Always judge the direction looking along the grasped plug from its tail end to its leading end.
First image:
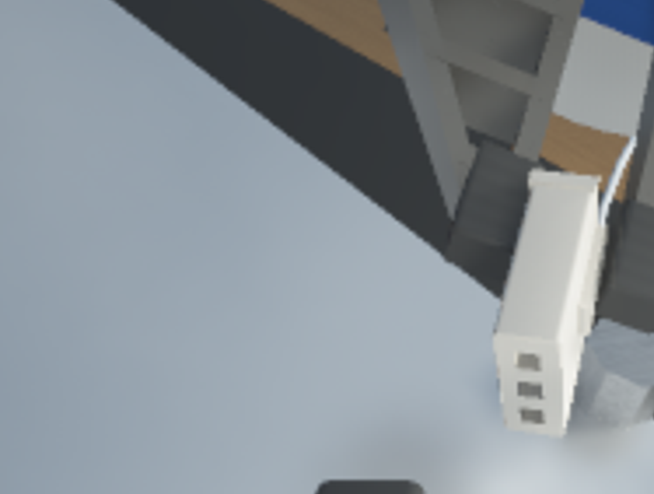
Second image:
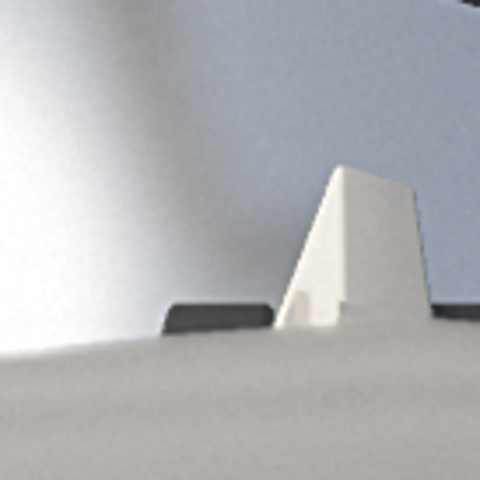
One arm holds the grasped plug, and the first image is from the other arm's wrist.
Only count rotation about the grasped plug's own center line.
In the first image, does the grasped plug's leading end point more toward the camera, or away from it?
Toward

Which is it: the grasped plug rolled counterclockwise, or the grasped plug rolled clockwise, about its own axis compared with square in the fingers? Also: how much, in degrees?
Clockwise, 19 degrees
